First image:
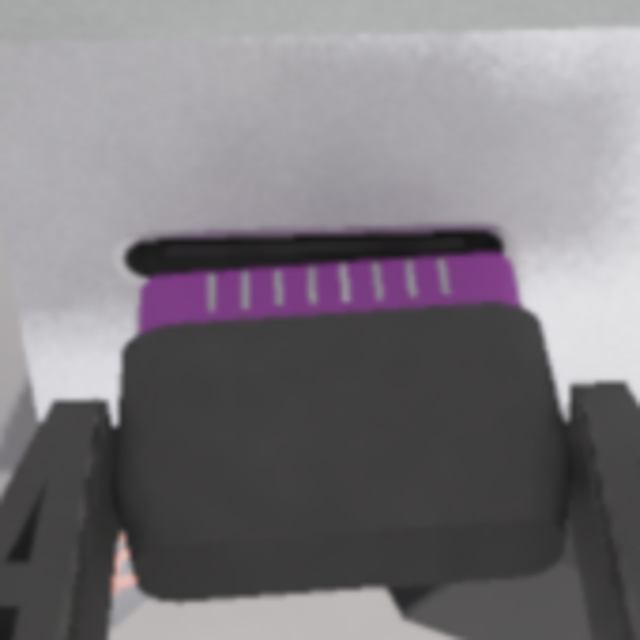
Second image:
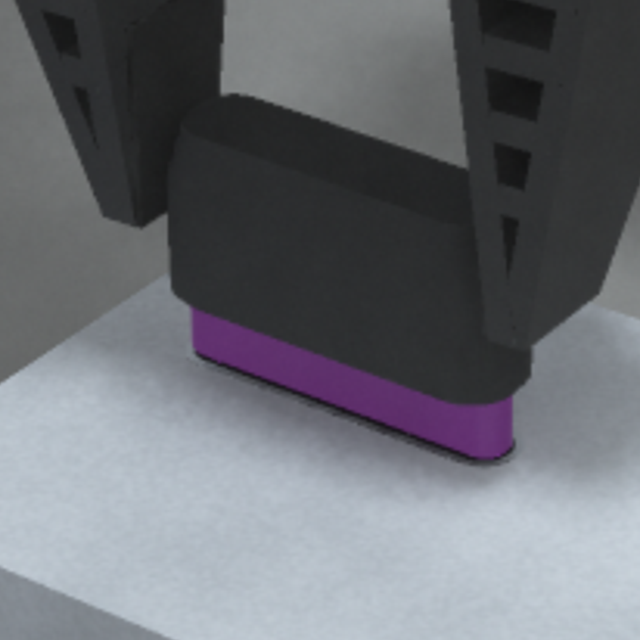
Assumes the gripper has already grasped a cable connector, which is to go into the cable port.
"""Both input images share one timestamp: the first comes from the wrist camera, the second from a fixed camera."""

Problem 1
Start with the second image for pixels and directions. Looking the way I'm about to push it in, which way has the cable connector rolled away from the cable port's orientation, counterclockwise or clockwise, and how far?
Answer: Counterclockwise, 2°.
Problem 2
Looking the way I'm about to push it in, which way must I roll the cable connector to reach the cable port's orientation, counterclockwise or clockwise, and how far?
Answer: Clockwise, 2°.
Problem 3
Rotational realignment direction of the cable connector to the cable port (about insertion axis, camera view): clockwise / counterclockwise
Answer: clockwise
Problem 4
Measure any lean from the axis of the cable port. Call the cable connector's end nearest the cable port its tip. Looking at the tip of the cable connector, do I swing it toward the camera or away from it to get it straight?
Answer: Toward
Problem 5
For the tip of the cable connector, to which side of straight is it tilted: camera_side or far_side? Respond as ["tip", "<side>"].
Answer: ["tip", "far_side"]
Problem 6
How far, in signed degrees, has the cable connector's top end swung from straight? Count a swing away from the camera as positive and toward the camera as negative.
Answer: -2°
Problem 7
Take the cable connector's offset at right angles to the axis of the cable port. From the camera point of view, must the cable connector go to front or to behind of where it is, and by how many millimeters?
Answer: To behind, 1.9 mm
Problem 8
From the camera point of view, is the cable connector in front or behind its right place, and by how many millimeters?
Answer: In front, 1.9 mm
